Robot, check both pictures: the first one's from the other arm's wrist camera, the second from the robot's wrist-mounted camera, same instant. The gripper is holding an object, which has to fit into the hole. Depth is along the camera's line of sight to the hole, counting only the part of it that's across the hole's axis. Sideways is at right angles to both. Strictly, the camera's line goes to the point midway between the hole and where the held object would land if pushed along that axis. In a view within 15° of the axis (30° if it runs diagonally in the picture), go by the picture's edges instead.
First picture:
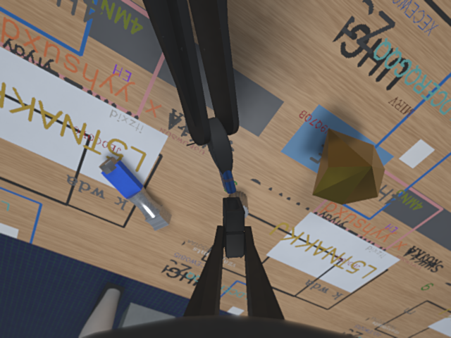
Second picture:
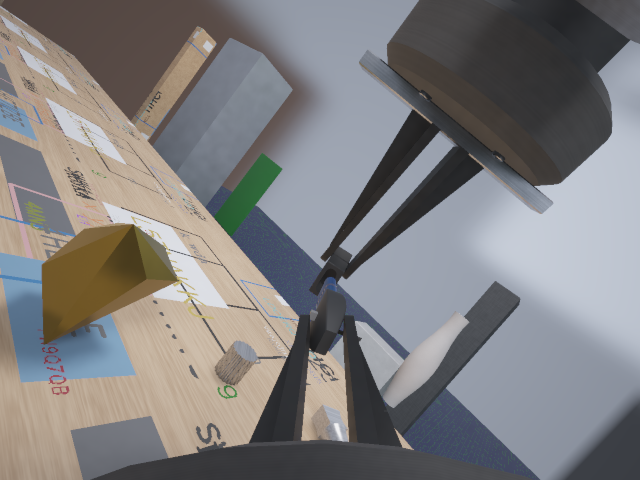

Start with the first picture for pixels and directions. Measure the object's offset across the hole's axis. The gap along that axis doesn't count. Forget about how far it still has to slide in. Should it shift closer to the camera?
No
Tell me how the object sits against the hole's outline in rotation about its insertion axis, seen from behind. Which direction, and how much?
Counterclockwise, 7 degrees
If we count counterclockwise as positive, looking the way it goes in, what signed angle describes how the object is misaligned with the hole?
7°
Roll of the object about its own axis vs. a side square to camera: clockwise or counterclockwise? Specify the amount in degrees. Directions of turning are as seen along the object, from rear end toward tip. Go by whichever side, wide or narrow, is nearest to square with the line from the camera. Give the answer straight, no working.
8 degrees counterclockwise
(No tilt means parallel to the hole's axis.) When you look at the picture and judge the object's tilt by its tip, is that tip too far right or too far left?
The tip is too far right.
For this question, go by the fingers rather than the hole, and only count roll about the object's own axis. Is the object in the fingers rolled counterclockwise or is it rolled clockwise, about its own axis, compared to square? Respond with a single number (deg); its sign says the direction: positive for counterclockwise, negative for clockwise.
-23
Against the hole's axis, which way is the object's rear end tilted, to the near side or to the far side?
Near side
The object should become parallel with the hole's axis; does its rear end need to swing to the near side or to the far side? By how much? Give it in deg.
2 degrees to the far side
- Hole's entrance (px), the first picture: (233, 203)
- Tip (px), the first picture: (229, 188)
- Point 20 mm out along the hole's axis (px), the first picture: (233, 162)
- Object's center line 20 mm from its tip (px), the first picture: (218, 147)
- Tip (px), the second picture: (326, 289)
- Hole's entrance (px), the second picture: (326, 281)
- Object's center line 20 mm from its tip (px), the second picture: (326, 319)
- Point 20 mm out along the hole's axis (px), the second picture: (314, 301)
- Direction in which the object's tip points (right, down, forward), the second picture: [0.03, -0.39, 0.92]
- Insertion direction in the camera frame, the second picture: [0.24, -0.27, 0.93]
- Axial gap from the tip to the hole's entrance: 7.6 mm
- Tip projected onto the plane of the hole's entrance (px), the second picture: (330, 282)
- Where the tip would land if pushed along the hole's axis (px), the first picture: (229, 204)
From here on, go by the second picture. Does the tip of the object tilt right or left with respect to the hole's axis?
Left
